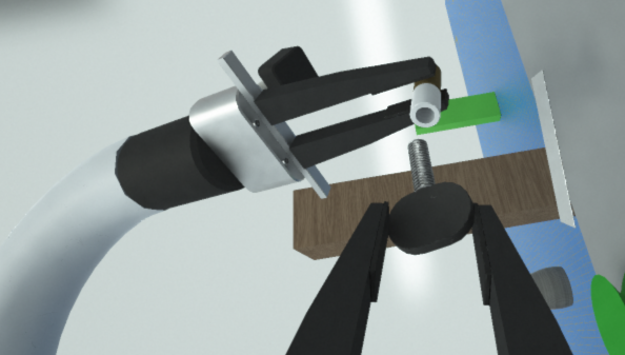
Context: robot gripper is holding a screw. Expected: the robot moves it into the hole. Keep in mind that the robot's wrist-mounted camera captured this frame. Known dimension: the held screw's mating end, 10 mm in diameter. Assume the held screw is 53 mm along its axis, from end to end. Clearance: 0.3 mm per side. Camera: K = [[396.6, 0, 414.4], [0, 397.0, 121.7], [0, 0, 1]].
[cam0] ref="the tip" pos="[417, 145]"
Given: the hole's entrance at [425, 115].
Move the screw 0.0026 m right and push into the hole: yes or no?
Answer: No. Swing the screw's back end 11° left and 8° toward the camera, pivoting on its tip. Then make that move, and push it straight in.
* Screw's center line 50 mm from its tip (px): [433, 238]
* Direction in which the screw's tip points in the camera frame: [-0.12, -0.69, 0.72]
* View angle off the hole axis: 34°
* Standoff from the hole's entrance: 0.0271 m
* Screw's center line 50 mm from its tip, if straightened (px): [409, 226]
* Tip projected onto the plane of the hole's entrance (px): [420, 114]
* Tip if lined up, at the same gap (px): [422, 146]
